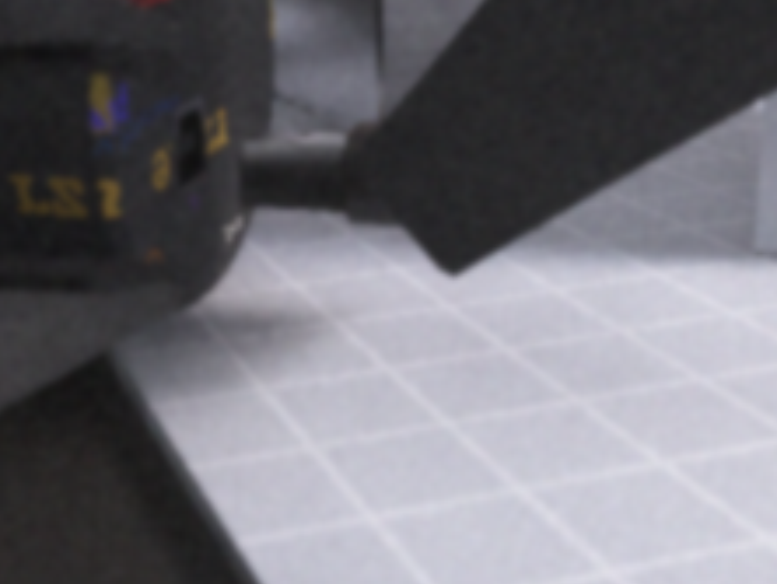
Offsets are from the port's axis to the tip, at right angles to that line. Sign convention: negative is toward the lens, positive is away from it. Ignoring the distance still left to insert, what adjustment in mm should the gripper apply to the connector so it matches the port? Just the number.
-1.8
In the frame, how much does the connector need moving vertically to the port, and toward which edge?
2.1 mm, toward the top edge
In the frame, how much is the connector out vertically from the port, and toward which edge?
2.1 mm, toward the bottom edge
